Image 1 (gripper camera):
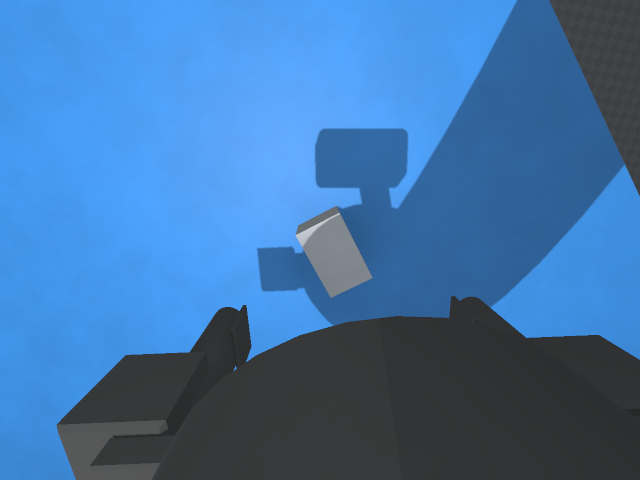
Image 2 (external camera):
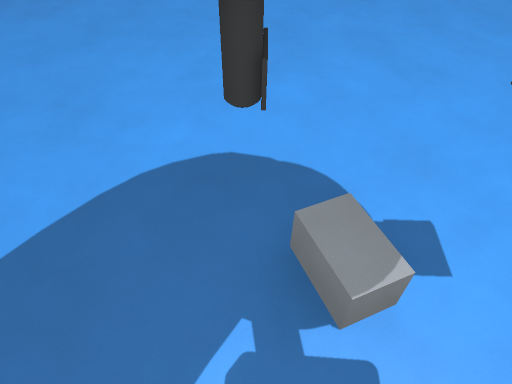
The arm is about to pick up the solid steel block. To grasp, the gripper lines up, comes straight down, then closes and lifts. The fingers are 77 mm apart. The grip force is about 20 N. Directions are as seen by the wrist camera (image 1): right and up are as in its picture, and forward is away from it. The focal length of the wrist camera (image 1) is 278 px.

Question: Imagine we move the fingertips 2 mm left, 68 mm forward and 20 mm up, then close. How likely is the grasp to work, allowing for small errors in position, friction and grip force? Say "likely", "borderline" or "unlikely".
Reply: borderline
